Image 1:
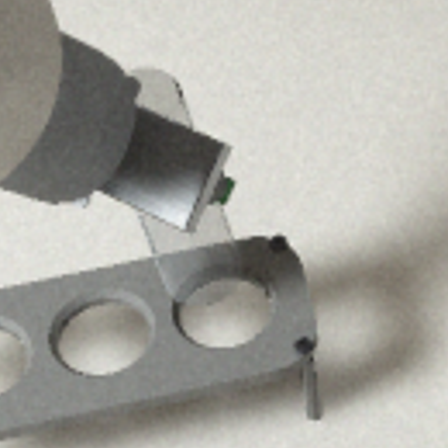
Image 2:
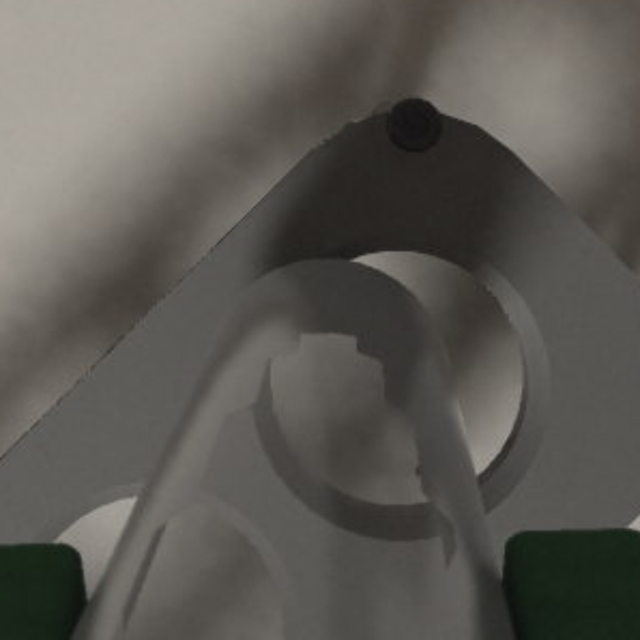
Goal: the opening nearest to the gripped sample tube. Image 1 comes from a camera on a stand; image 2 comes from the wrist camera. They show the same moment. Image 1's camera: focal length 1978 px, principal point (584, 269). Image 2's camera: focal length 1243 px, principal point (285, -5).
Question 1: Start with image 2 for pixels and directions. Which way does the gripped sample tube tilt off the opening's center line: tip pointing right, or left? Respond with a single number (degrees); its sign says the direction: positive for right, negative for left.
+3
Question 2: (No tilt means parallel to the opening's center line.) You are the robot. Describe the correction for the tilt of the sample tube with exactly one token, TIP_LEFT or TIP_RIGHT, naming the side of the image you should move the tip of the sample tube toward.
TIP_LEFT
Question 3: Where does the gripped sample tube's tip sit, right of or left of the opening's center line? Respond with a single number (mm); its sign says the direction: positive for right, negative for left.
-7.6
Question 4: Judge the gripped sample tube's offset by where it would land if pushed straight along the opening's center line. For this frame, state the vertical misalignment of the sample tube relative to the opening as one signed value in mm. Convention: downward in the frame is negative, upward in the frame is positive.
+2.6 mm
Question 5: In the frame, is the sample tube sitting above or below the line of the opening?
Above
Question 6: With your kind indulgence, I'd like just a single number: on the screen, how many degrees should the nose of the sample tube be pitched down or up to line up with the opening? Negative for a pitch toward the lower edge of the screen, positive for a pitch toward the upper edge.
-4°
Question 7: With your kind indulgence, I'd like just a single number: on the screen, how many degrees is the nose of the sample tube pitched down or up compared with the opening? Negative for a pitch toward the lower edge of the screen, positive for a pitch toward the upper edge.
+4°
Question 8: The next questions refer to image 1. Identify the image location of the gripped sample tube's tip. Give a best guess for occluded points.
(204, 274)
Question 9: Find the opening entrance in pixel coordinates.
(224, 306)
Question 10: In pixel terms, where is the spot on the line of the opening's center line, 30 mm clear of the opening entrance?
(211, 245)
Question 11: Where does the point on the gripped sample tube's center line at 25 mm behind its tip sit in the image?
(185, 225)
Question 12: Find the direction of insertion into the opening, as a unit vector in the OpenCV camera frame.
[-0.02, 0.59, 0.81]
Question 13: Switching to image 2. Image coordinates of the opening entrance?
(400, 386)
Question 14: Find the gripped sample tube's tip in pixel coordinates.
(328, 377)
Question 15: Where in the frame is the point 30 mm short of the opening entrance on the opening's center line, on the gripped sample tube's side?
(430, 472)
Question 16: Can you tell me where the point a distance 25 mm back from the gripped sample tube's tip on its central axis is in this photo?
(318, 471)
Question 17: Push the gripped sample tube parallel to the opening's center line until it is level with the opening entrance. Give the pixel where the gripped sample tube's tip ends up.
(326, 360)
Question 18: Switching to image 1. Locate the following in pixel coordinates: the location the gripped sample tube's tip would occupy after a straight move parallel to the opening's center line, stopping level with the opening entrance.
(208, 289)
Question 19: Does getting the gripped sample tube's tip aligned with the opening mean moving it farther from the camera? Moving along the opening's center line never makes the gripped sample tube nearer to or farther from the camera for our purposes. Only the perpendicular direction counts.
No
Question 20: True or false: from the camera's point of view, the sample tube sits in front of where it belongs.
False
